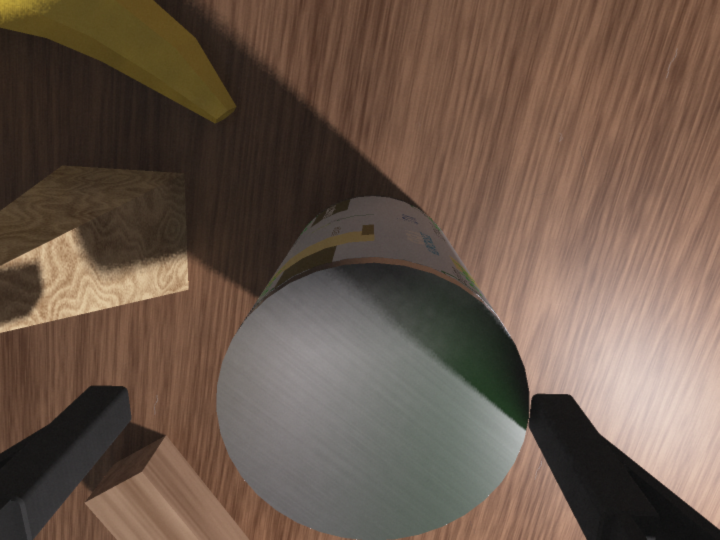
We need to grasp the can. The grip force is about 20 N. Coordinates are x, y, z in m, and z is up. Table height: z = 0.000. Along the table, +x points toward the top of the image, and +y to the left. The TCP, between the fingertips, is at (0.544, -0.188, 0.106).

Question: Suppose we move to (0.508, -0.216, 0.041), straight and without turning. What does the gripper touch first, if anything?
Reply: Nothing

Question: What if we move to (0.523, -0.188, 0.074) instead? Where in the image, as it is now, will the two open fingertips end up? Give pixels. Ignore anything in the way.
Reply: (184, 407) and (493, 413)

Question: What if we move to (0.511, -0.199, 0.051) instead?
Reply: (239, 402) and (506, 407)

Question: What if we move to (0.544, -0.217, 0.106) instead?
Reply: (250, 405) and (653, 412)
